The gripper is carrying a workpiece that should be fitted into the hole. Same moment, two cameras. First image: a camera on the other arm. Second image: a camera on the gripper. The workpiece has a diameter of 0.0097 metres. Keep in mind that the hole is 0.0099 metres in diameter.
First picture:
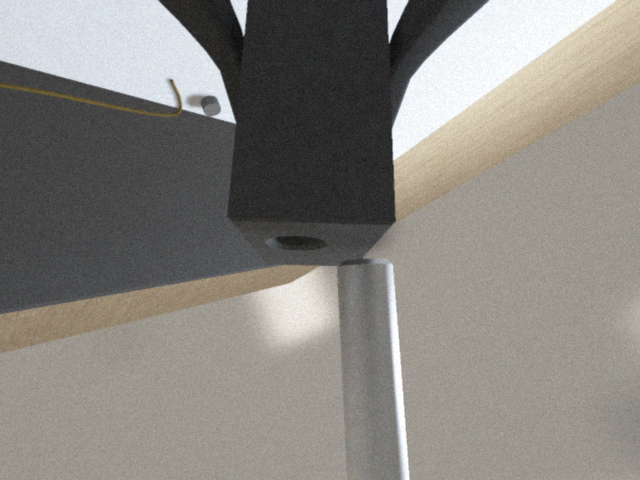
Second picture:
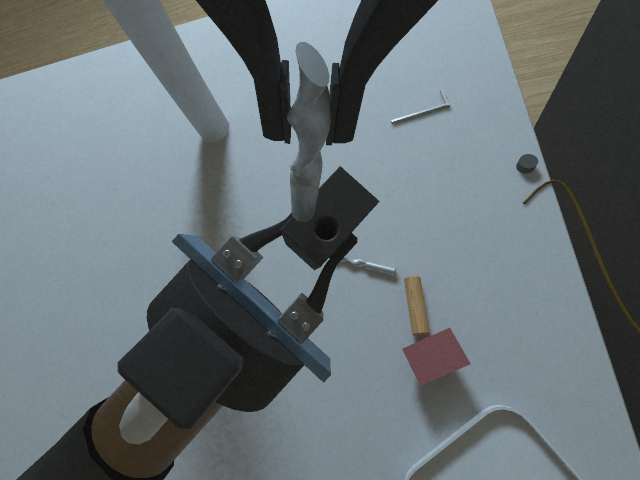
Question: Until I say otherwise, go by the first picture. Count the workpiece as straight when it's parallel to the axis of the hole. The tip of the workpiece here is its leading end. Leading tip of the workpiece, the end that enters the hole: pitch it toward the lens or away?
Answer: Away

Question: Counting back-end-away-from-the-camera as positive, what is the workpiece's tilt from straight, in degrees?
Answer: 5 degrees

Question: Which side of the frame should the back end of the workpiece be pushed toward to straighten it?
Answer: Left

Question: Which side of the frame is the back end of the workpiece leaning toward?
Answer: Right

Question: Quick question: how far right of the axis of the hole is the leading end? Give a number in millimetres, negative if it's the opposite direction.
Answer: +12.0

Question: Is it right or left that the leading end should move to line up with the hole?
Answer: left

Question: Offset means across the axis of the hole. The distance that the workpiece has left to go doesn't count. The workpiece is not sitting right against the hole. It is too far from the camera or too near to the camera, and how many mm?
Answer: Too near to the camera, by 1.2 mm.

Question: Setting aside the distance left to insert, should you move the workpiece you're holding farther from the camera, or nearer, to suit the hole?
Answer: Farther
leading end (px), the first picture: (364, 260)
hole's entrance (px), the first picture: (297, 243)
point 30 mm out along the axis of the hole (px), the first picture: (290, 425)
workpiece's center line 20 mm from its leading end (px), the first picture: (371, 380)
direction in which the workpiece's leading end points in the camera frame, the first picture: [-0.04, -0.99, 0.16]
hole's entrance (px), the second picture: (326, 228)
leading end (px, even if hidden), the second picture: (303, 211)
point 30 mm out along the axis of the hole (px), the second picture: (333, 214)
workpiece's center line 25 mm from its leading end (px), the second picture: (304, 189)
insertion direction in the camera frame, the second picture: [-0.06, 0.12, 0.99]
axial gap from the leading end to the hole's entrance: 3.2 mm
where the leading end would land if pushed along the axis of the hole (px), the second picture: (303, 213)
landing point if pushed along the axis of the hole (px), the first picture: (363, 243)

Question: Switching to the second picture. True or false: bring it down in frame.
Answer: True

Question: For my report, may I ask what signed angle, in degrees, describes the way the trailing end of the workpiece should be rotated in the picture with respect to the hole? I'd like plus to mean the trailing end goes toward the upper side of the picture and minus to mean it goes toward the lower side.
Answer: -6°

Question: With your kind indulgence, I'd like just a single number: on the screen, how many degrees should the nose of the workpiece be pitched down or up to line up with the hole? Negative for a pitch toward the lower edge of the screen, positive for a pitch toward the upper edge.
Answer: +6°
